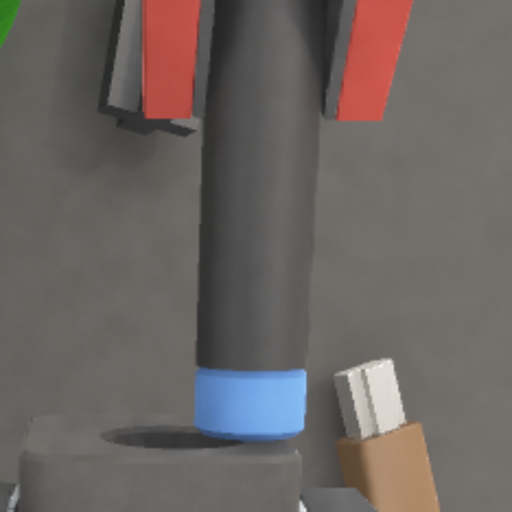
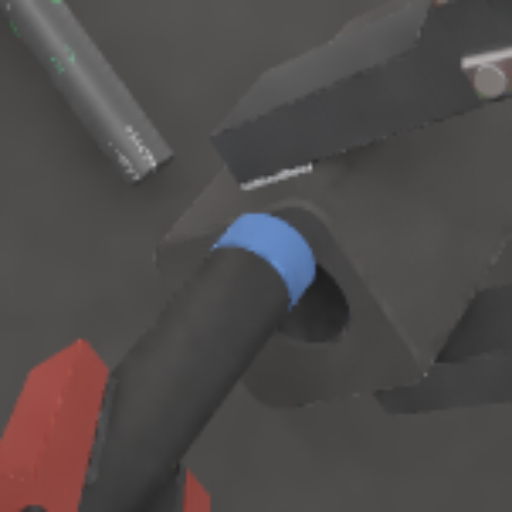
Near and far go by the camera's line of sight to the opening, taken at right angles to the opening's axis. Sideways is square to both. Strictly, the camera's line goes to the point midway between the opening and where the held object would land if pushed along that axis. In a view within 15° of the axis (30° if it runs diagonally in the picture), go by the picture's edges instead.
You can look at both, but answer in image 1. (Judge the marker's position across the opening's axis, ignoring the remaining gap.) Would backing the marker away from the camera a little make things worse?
No

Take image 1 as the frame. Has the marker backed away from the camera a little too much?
No

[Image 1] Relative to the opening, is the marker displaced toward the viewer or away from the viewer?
Toward the viewer

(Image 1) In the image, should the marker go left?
Yes
